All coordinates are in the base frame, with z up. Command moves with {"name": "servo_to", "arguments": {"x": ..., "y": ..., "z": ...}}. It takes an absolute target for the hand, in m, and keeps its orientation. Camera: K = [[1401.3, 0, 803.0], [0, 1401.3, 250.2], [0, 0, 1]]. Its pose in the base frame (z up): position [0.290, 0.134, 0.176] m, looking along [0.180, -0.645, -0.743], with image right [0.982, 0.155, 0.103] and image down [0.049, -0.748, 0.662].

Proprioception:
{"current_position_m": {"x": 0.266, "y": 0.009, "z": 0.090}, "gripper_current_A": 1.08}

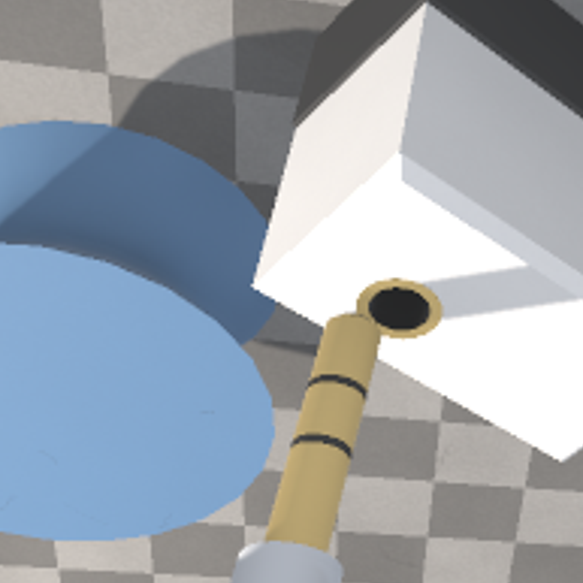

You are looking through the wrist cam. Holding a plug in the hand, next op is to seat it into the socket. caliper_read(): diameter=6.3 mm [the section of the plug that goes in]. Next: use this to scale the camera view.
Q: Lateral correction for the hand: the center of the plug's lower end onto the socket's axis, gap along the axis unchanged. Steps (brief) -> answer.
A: Now at {"x": 0.266, "y": 0.009, "z": 0.090}
Move by {"x": 0.005, "y": 0.001, "z": 0.000}
x: 0.266 + 0.005 = 0.271
y: 0.009 + 0.001 = 0.010
z: 0.090 + 0.000 = 0.090
Answer: {"name": "servo_to", "arguments": {"x": 0.271, "y": 0.010, "z": 0.090}}
